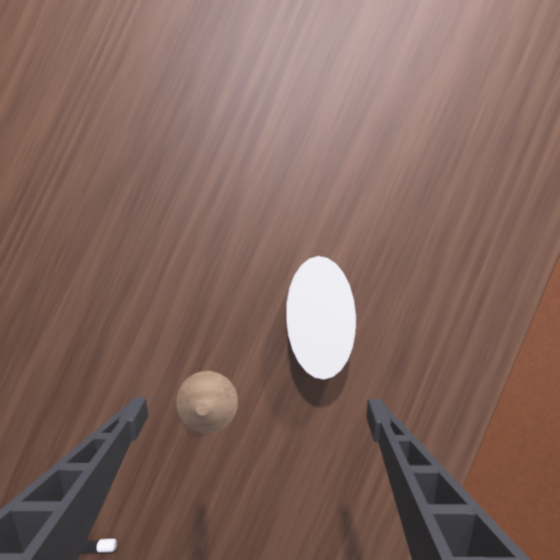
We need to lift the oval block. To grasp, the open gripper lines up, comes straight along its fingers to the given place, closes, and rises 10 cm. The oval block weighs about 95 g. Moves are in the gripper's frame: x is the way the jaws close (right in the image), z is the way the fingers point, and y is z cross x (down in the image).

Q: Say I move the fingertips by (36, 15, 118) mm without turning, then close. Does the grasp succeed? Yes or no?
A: Yes

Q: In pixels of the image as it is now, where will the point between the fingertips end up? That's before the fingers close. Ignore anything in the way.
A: (317, 322)

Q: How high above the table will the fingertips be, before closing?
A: 15 mm

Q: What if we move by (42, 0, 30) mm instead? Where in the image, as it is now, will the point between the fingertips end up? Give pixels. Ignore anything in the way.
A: (346, 369)

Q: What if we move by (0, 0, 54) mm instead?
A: (263, 345)

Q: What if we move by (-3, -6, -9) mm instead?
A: (247, 408)

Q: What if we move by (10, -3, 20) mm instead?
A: (280, 374)

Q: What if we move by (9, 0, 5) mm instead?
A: (278, 400)

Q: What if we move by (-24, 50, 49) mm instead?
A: (222, 426)

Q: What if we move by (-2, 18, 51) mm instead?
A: (260, 377)

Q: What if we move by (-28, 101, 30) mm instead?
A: (213, 522)
